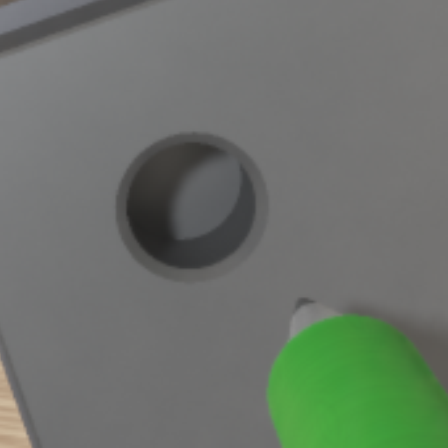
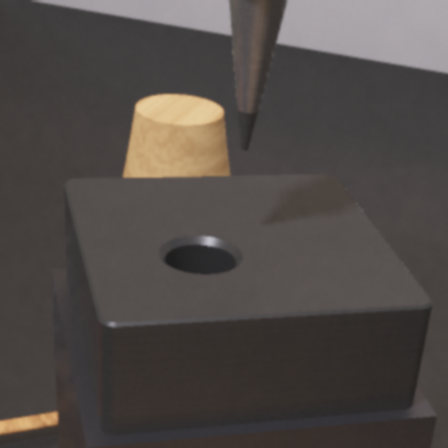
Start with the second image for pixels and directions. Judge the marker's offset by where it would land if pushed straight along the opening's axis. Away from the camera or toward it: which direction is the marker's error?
Away from the camera.

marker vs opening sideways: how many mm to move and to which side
10 mm, left

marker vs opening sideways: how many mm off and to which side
10 mm, right
